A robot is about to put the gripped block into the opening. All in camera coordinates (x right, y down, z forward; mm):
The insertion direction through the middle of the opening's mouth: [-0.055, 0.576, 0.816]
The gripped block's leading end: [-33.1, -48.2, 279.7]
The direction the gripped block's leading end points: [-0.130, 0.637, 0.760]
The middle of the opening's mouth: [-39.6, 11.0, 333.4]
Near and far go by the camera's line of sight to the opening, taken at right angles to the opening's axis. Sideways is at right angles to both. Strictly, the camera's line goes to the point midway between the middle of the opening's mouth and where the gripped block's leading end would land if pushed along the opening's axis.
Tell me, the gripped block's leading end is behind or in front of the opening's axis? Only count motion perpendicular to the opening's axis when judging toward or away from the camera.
behind
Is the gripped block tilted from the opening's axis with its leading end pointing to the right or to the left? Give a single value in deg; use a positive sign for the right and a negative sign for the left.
-5
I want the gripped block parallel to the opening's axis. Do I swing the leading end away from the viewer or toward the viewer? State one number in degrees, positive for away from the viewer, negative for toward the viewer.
4
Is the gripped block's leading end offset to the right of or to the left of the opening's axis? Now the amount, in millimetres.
right, 4.3 mm
